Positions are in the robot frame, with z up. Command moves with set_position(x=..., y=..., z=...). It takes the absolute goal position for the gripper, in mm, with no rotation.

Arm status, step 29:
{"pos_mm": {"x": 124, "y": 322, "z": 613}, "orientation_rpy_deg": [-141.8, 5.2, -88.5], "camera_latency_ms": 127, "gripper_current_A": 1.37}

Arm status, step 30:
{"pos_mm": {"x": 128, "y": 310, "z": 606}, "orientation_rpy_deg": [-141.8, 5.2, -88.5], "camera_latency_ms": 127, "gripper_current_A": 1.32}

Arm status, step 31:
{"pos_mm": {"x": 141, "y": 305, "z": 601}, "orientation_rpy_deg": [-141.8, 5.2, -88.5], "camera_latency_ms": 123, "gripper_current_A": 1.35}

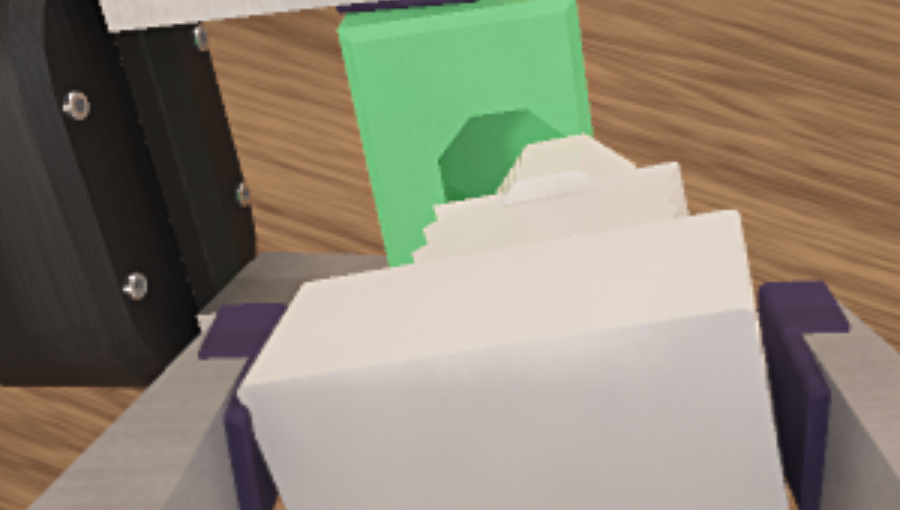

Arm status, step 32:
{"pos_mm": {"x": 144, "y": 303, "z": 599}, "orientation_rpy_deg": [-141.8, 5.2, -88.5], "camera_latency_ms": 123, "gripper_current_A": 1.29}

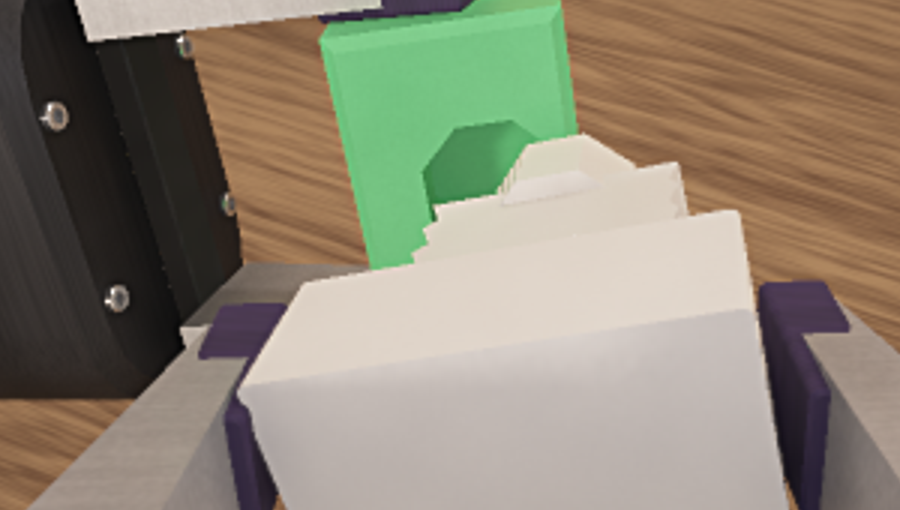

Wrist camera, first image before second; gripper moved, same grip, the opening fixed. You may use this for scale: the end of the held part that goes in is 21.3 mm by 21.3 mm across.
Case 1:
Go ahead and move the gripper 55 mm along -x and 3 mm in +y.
set_position(x=89, y=306, z=599)
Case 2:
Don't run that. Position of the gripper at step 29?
{"x": 124, "y": 322, "z": 613}
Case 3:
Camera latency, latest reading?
123 ms
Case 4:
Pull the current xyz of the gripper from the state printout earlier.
{"x": 144, "y": 303, "z": 599}
